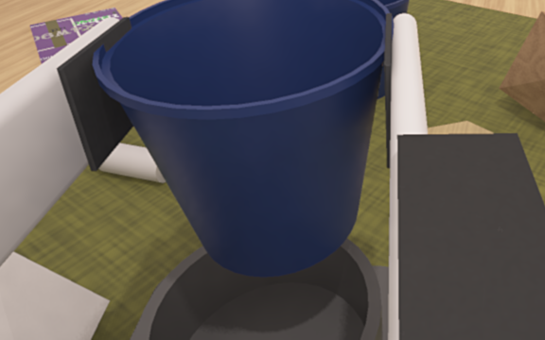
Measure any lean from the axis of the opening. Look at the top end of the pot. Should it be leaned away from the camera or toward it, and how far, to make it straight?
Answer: Away from the camera, 2.2 degrees
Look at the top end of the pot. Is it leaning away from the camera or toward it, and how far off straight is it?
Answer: Toward the camera, 2.2 degrees
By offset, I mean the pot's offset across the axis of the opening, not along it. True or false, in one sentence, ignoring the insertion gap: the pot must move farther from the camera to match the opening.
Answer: False, it must not move farther from the camera.
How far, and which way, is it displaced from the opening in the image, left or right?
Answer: 8.1 mm right
